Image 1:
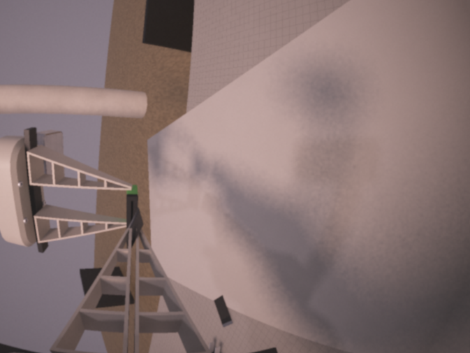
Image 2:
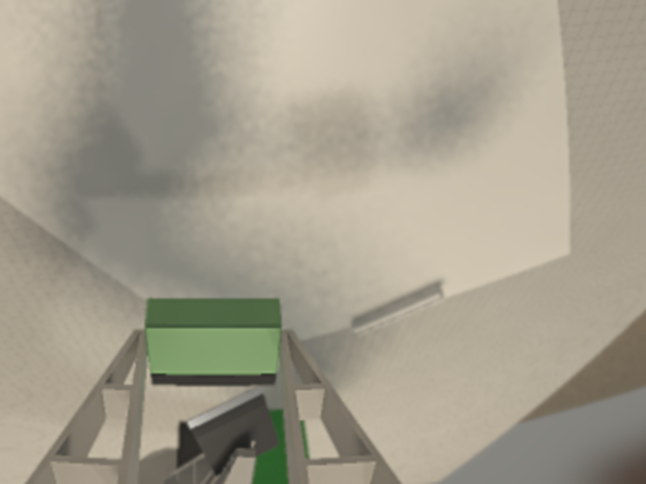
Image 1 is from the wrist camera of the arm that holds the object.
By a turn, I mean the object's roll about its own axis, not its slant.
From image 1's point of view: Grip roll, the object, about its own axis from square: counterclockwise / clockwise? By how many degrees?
23.4 deg clockwise
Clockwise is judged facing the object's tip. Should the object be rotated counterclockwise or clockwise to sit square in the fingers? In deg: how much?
23.4 deg clockwise
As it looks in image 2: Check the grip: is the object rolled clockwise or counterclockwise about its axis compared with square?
counterclockwise
